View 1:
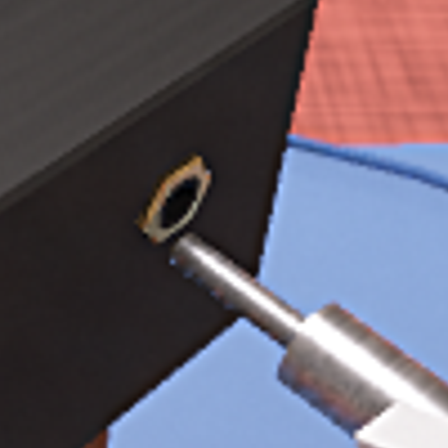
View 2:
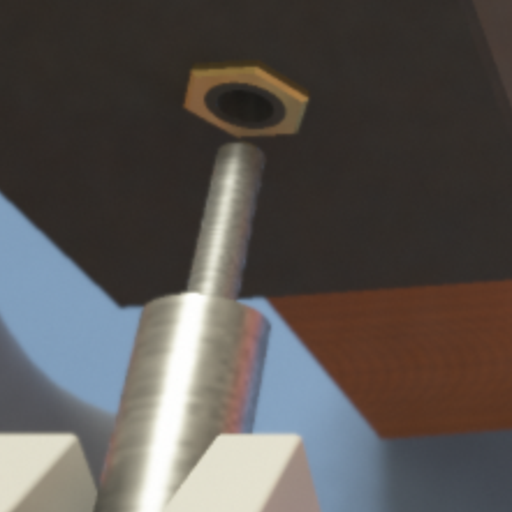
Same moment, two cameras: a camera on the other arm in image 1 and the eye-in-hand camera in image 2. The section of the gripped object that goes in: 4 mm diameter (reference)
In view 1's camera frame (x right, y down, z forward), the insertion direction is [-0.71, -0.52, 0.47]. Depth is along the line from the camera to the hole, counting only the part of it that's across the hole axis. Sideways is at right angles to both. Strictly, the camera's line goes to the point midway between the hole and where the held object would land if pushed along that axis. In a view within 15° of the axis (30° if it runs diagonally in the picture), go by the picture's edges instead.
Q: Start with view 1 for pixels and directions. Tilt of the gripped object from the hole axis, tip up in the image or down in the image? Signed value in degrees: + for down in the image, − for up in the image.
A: -1

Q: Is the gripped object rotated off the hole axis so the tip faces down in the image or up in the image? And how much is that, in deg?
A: 1° up

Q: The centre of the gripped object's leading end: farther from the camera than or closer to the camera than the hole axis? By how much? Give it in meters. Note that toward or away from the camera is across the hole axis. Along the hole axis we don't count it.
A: 0.002 m farther

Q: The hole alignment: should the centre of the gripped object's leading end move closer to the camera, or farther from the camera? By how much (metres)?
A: 0.002 m closer
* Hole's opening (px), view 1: (179, 202)
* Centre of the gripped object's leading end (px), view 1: (177, 245)
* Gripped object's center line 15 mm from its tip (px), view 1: (285, 325)
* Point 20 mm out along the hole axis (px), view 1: (327, 306)
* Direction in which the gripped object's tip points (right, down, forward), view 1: [-0.71, -0.54, 0.46]
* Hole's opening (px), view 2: (245, 106)
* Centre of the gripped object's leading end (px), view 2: (242, 150)
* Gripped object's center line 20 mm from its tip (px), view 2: (202, 343)
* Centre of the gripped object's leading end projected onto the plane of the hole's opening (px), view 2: (246, 134)
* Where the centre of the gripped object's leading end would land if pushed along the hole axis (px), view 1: (165, 236)
